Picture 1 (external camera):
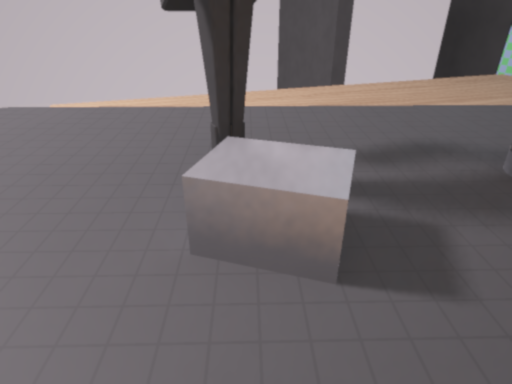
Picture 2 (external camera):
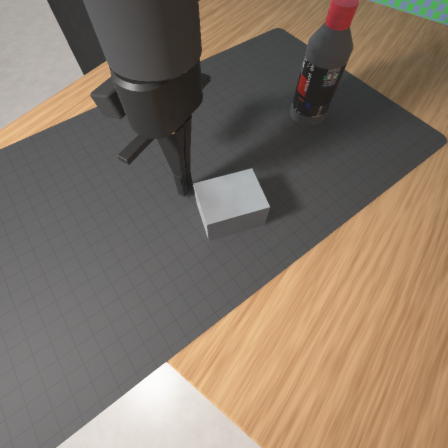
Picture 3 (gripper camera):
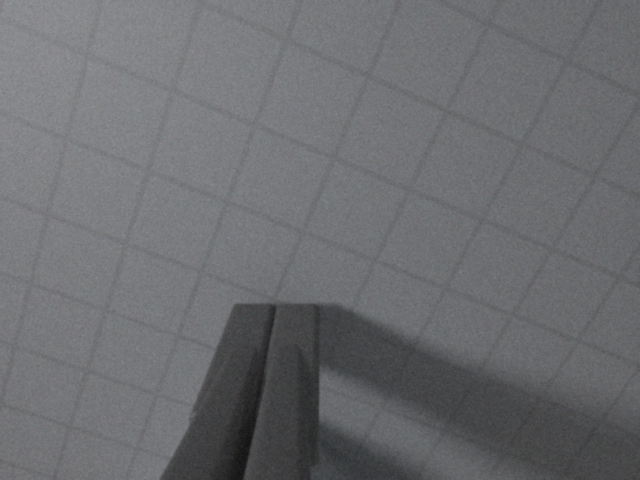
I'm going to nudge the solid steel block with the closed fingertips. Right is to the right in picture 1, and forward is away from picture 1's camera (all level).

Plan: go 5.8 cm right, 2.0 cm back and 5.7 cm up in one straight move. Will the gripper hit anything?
No
